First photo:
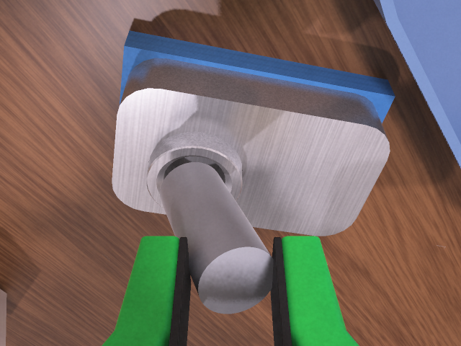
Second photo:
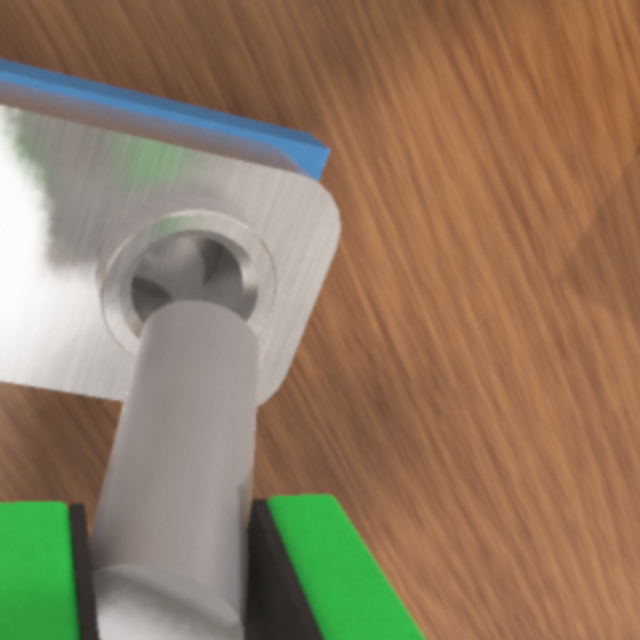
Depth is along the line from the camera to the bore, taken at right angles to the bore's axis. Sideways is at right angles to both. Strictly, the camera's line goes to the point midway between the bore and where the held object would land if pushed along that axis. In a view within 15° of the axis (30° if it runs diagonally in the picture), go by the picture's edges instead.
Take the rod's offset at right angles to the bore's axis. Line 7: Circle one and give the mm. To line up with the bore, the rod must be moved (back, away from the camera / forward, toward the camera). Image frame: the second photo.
Forward, toward the camera, 4.2 mm
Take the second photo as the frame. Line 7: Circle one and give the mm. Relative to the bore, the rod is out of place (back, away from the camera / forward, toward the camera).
Back, away from the camera, 4.2 mm
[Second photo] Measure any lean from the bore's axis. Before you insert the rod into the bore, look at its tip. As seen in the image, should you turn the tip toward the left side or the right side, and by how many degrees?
The left side, 22 degrees
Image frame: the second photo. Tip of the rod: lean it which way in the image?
Left
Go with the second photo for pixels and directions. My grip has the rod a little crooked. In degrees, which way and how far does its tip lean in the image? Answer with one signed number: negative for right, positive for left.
-22°
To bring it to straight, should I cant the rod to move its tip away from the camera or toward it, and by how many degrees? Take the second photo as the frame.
Tip away from the camera, 3°
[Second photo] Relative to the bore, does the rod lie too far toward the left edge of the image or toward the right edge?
It lies too far toward the left edge.
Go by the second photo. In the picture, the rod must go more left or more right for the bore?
More right
